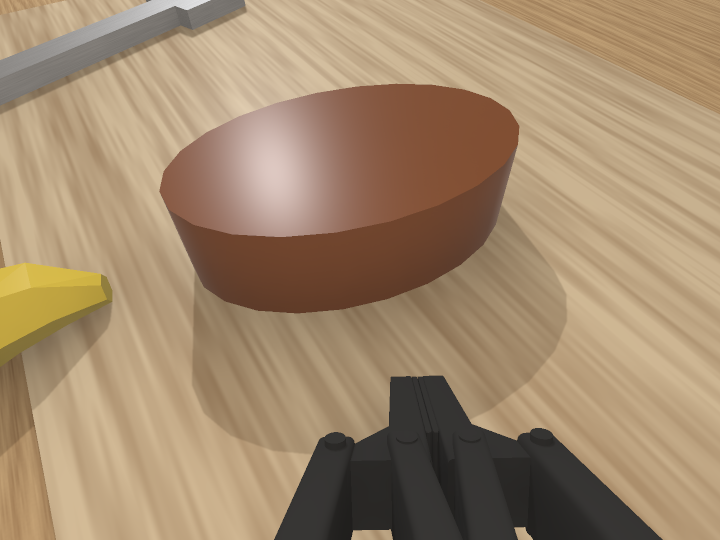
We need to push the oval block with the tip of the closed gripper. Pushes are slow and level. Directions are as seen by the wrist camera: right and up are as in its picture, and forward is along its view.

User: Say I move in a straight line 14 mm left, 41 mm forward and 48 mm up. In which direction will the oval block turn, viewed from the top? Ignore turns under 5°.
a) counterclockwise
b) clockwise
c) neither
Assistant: c

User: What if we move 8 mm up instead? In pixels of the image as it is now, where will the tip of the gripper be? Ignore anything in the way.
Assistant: (417, 375)

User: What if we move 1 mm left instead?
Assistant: (412, 401)

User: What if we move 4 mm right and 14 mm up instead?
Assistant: (432, 355)
